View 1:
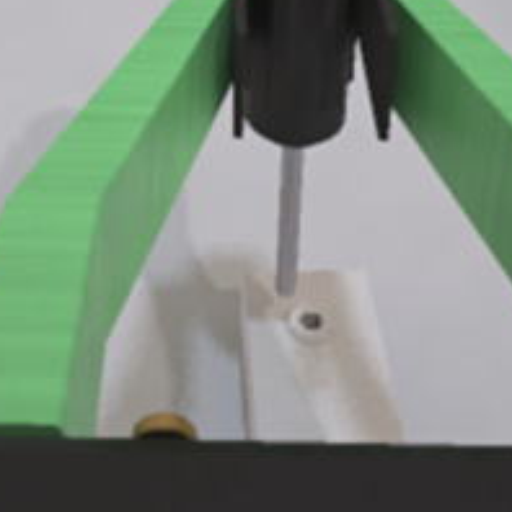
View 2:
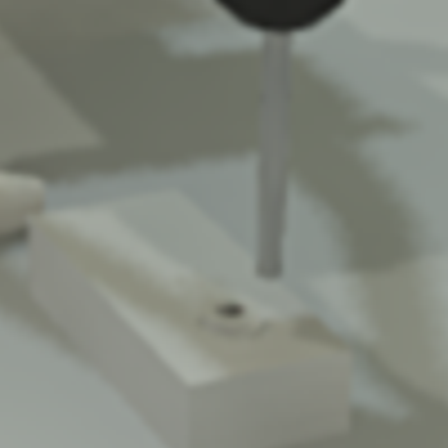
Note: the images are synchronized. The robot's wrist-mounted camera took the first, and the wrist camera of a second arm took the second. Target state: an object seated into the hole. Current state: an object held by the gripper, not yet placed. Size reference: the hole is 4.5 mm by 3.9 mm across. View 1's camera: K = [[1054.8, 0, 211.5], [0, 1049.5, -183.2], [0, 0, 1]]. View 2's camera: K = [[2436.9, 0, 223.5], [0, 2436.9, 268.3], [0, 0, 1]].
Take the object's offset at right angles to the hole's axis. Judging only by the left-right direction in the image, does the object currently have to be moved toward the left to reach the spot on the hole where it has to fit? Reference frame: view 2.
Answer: Yes
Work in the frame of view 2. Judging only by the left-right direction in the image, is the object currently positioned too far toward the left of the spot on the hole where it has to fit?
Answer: No
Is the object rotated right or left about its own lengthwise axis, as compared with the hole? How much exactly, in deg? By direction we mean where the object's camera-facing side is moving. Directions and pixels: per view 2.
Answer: Unclear from this view: somewhere between 33 degrees left and 3 degrees right. I'd look again from closer, or from another side.
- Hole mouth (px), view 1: [311, 320]
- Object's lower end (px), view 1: [285, 290]
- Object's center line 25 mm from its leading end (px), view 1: [291, 185]
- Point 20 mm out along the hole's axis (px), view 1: [316, 238]
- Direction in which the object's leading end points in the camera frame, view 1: [-0.01, 0.93, 0.38]
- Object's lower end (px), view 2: [268, 275]
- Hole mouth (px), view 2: [230, 309]
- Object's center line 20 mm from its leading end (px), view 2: [273, 142]
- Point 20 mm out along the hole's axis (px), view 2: [234, 179]
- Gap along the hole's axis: 5.4 mm
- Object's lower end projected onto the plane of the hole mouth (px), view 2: [267, 309]
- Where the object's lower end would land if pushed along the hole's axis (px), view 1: [284, 312]
